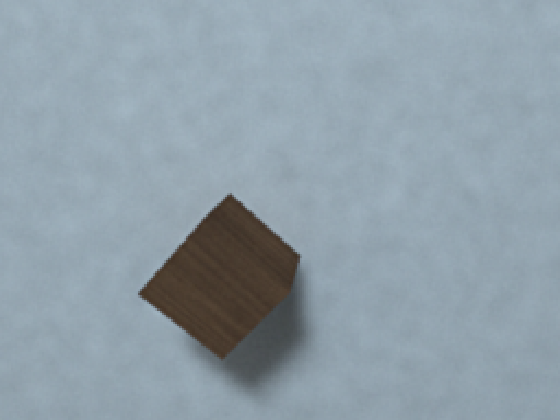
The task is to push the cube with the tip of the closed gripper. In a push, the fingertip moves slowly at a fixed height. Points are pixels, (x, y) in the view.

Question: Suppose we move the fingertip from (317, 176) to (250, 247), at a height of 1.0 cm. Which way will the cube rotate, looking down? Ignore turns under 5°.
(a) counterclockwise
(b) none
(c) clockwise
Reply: b
